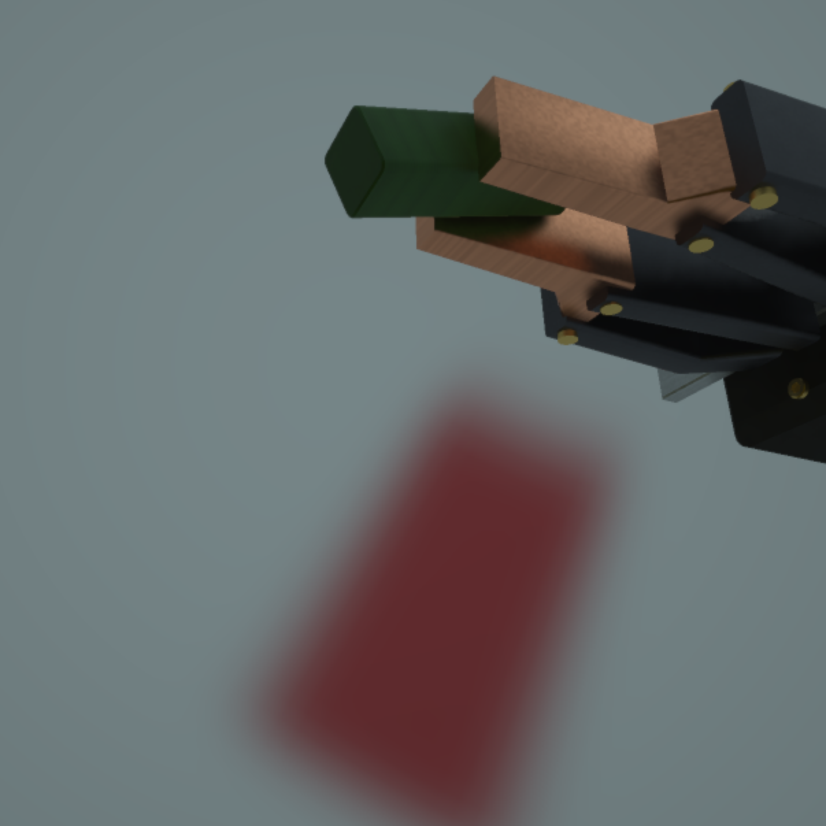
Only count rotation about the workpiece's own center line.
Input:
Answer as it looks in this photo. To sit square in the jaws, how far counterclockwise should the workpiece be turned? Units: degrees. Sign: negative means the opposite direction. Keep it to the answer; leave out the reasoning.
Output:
-6.7
